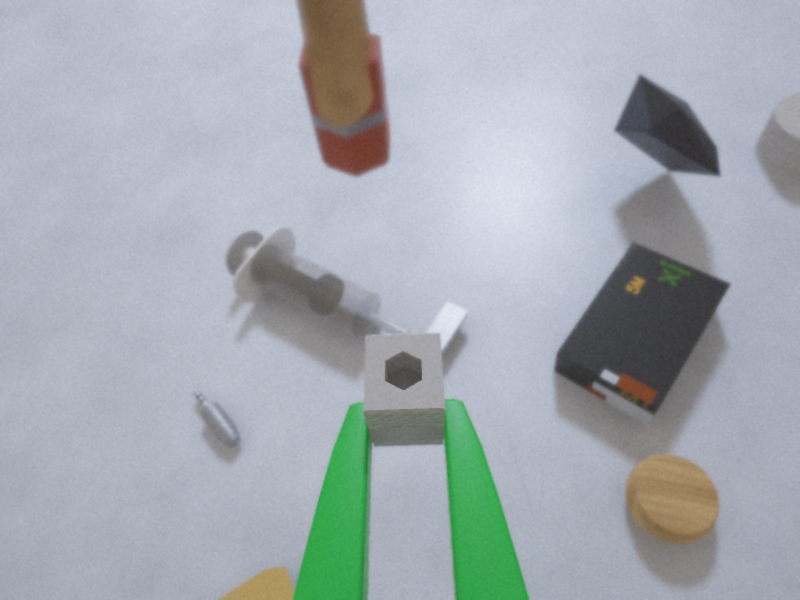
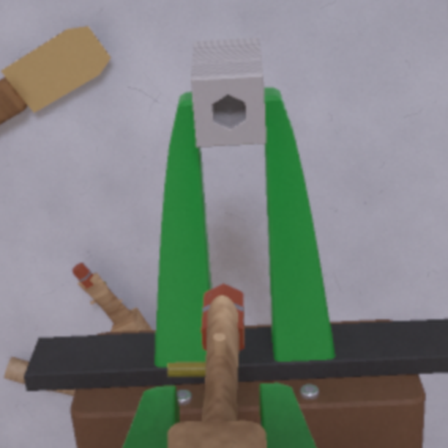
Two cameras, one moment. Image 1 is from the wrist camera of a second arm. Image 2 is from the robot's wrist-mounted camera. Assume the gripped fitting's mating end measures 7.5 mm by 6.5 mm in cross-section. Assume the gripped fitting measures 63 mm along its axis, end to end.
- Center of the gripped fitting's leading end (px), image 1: (358, 155)
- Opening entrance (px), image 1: (403, 370)
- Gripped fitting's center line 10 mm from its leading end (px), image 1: (341, 57)
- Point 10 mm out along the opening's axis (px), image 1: (400, 348)
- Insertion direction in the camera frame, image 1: [0.05, 0.53, 0.84]
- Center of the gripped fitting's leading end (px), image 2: (224, 299)
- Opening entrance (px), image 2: (229, 112)
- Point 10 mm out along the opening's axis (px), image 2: (229, 132)
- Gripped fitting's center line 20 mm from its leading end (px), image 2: (221, 379)
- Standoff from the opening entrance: 61 mm
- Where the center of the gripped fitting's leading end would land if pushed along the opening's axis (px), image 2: (223, 131)
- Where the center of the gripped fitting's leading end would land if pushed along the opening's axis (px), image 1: (395, 392)
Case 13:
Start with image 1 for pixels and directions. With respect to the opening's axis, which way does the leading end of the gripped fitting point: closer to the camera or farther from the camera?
Closer
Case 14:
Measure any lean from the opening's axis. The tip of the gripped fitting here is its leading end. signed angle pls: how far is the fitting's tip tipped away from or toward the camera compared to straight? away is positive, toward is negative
-3°
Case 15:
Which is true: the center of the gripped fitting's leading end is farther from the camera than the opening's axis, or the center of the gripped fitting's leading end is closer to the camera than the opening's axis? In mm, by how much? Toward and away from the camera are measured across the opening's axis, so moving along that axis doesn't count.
5 mm closer
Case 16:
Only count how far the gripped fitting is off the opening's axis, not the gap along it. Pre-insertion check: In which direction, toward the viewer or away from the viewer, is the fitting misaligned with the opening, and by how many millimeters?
Toward the viewer, 5 mm
